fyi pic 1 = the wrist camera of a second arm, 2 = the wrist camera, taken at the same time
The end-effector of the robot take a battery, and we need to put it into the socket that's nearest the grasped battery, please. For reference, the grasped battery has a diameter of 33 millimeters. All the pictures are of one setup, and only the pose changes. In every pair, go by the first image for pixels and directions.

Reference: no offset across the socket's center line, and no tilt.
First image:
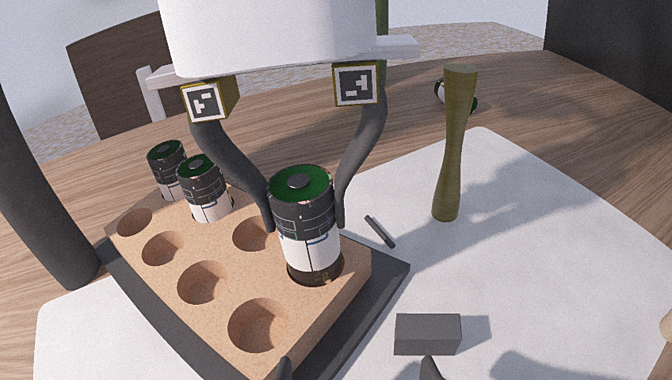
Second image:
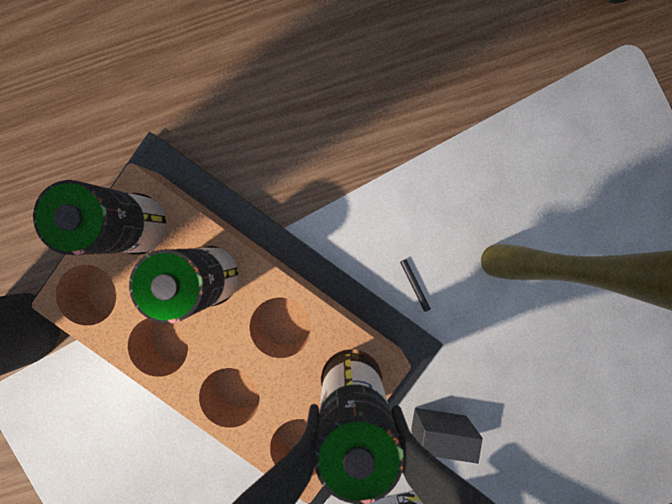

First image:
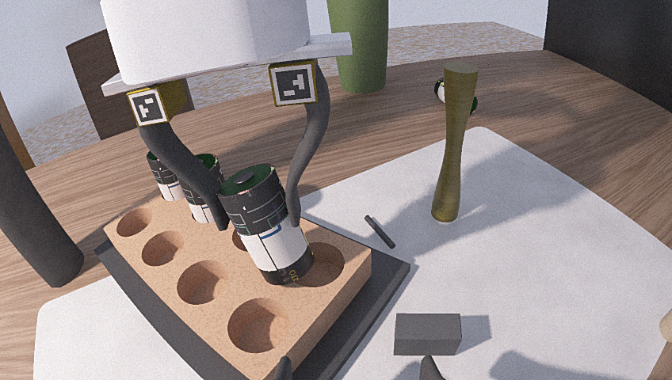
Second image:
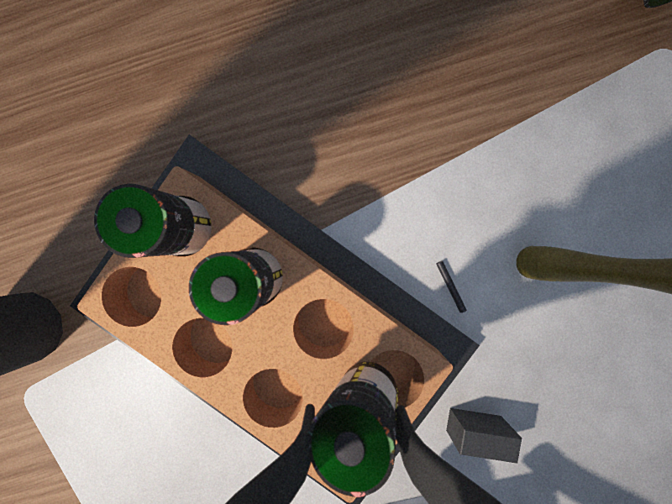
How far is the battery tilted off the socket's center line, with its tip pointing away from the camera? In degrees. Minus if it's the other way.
-12
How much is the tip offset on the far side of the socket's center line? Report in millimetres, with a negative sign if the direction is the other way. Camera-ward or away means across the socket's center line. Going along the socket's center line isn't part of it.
-0.6

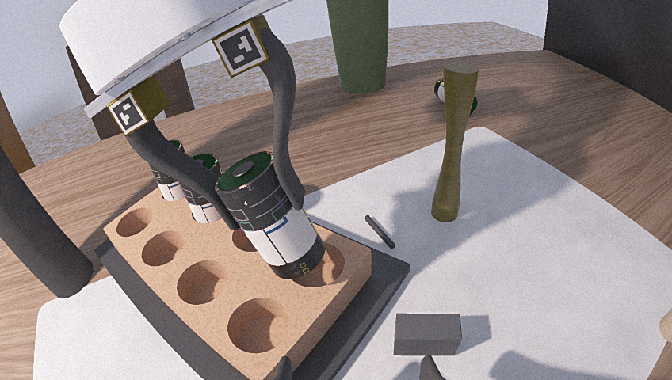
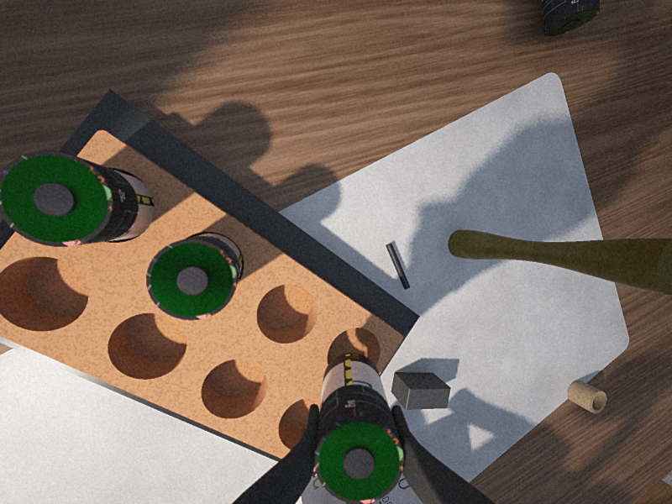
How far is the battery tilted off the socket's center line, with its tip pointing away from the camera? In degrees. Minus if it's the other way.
-8
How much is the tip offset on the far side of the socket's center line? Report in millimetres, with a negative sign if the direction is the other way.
-5.6

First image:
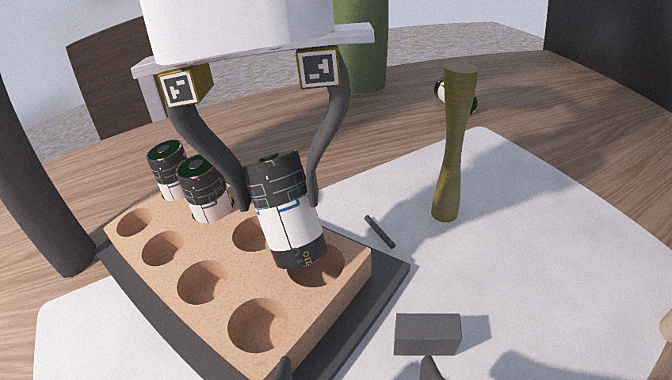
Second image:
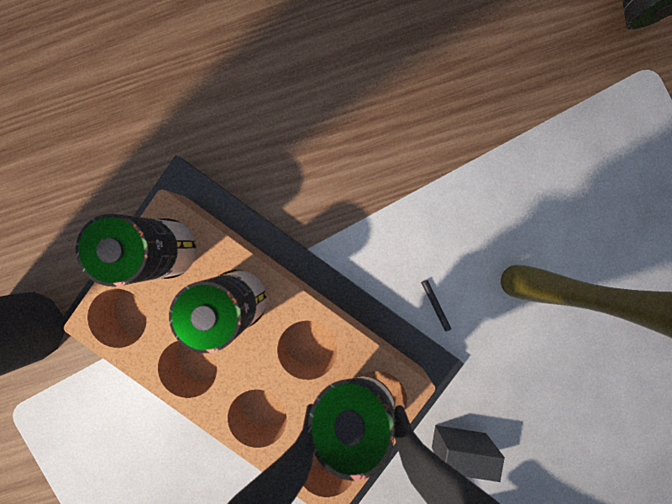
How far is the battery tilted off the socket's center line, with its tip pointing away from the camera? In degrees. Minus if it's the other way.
-26
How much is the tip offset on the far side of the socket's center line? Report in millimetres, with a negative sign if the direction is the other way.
1.6

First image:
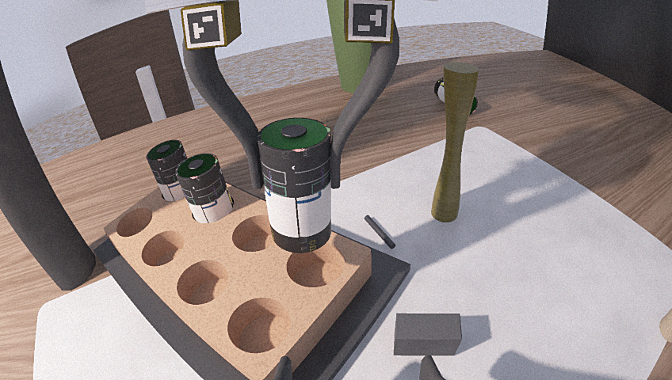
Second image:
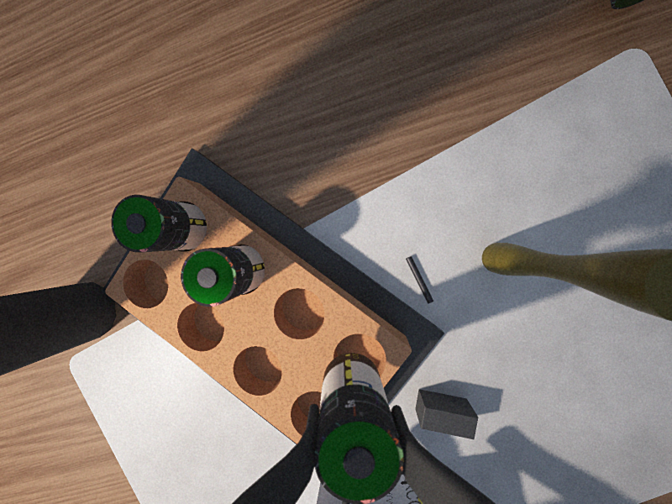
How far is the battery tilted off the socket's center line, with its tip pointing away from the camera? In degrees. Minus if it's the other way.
0
